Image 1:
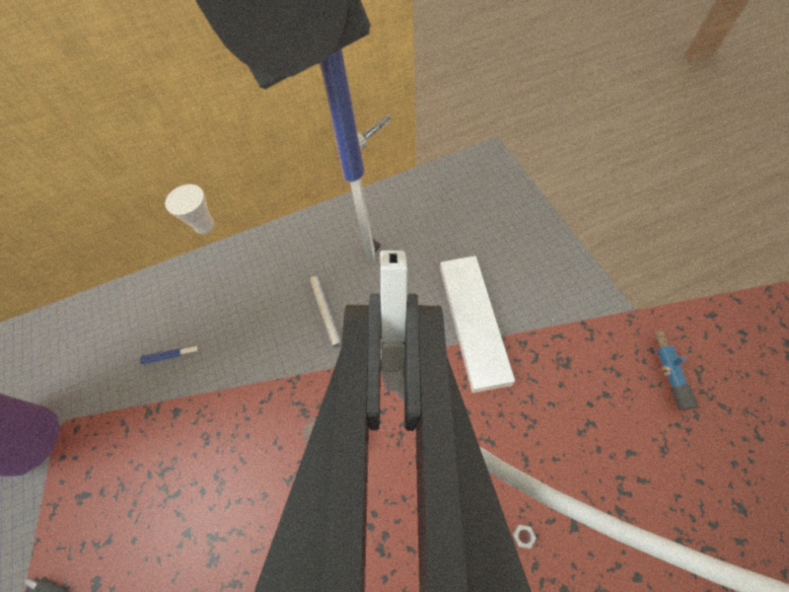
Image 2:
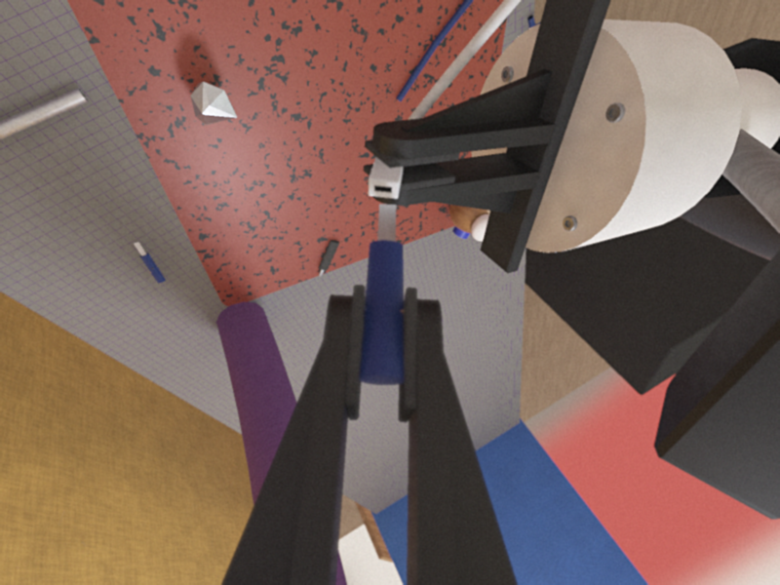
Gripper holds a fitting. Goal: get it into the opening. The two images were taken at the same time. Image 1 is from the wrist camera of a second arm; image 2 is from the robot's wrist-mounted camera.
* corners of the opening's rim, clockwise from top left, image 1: (388, 253), (397, 253), (398, 263), (389, 263)
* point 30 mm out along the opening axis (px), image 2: (366, 256)
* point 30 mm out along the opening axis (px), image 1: (393, 67)
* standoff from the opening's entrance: 1.2 mm
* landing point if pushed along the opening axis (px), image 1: (370, 261)
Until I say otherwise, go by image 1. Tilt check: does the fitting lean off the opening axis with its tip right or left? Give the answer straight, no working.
right
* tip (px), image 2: (387, 206)
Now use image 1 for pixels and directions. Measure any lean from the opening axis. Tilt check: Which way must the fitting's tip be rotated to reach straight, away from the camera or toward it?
The tip must be rotated 5° toward the camera.
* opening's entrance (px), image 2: (383, 189)
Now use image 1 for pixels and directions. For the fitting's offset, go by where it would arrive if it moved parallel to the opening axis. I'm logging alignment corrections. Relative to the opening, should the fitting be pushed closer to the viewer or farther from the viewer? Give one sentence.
It should be pushed farther from the viewer.
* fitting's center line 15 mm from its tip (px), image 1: (353, 171)
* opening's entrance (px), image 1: (393, 258)
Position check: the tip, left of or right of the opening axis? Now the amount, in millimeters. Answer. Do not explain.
4.0 mm left
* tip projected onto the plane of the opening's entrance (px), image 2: (388, 204)
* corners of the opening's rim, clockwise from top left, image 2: (374, 185), (392, 187), (391, 192), (374, 191)
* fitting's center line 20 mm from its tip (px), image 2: (385, 261)
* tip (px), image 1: (370, 255)
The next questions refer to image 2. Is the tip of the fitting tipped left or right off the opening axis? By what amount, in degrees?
6° left
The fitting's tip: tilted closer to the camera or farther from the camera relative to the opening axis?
closer
